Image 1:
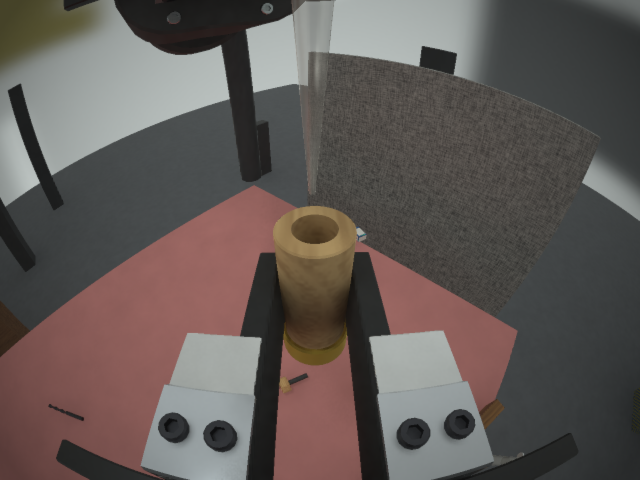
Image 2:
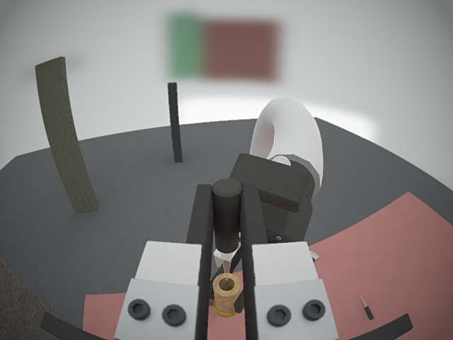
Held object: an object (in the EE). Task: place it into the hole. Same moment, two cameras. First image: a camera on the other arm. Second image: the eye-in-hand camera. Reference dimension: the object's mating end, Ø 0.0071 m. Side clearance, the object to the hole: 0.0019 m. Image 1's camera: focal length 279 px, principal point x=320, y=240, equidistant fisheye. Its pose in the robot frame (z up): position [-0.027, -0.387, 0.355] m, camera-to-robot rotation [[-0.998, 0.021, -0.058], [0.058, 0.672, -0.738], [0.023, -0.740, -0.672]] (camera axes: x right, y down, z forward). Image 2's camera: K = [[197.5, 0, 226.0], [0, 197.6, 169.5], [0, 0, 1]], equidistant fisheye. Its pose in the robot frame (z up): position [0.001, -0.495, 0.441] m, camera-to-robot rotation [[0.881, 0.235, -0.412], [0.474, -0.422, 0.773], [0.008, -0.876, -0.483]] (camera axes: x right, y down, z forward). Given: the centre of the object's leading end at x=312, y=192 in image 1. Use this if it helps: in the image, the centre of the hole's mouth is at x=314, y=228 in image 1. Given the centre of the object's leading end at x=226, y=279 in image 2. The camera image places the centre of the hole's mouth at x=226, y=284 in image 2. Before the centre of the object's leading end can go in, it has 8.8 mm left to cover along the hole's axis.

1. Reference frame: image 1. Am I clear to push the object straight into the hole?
Yes. It's lined up and straight, so guide it straight in.
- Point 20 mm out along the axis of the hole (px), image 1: x=315, y=144
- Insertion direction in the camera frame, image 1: [-0.01, 0.76, 0.65]
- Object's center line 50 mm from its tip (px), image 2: x=226, y=230
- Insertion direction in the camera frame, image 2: [0.00, 0.86, 0.51]
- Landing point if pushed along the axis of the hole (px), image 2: x=226, y=285
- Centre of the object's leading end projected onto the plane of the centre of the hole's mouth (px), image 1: x=312, y=225
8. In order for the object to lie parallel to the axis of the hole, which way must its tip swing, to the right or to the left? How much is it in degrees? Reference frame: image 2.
0°
